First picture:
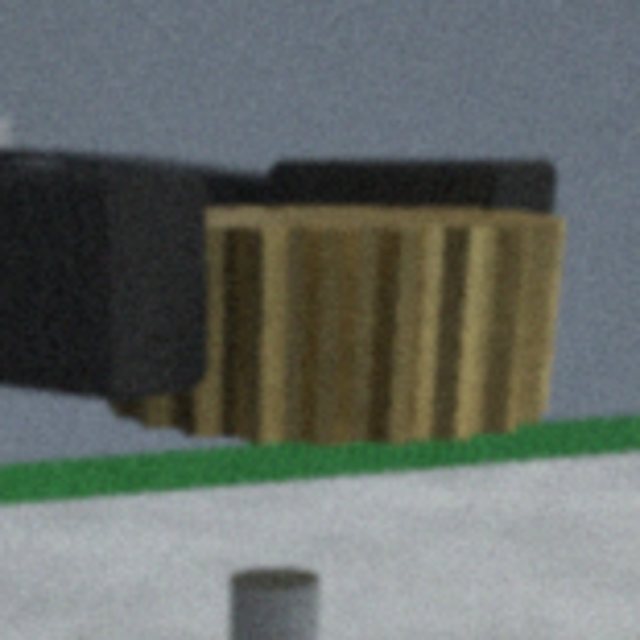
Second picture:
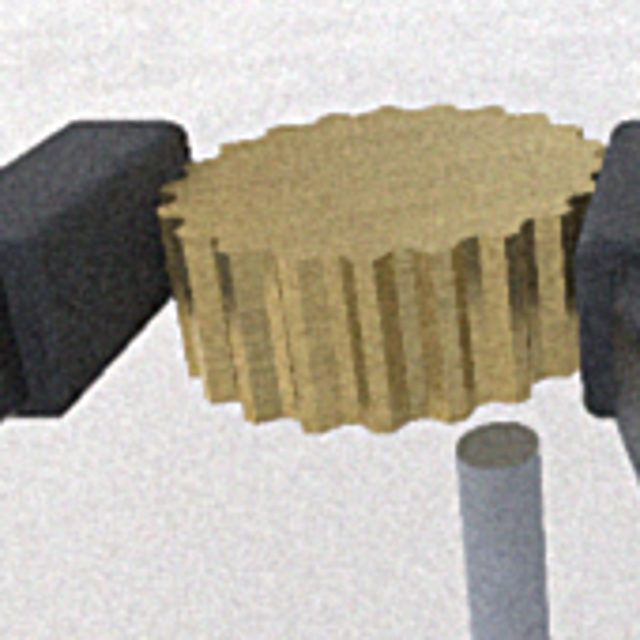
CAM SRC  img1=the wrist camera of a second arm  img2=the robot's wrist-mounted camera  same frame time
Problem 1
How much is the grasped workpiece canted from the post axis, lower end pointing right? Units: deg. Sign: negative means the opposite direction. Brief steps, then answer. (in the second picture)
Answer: Lower end at (410, 321)
10 mm back along its center line: (397, 208)
If it were straight, that would be at (399, 209)
The difference has a component of 2.1 px left
At about 13.13 px/mm, that's 2.1 / 13.13 = 0.2 mm
Its upper end leans asin(0.2 / 10) = 1° that way, so its lower end points right
So: +1
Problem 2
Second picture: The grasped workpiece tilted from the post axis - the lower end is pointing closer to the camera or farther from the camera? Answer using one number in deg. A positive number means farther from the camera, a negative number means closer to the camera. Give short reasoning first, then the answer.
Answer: Lower end at (410, 321)
10 mm back along its center line: (397, 208)
If it were straight, that would be at (399, 209)
The difference has a component of 1.0 px farther from the camera
At about 4.96 px/mm, that's 1.0 / 4.96 = 0.2 mm
Its upper end leans asin(0.2 / 10) = 1° that way, so its lower end points closer to the camera
So: -1
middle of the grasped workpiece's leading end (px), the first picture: (325, 407)
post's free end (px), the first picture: (274, 578)
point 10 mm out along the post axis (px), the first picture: (273, 446)
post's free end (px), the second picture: (497, 444)
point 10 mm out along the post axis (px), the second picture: (490, 341)
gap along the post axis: 11.9 mm
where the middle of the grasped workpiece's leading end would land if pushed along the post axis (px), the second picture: (421, 444)
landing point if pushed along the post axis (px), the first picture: (323, 561)
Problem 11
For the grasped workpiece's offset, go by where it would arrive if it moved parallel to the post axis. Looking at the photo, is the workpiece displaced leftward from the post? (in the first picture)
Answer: No
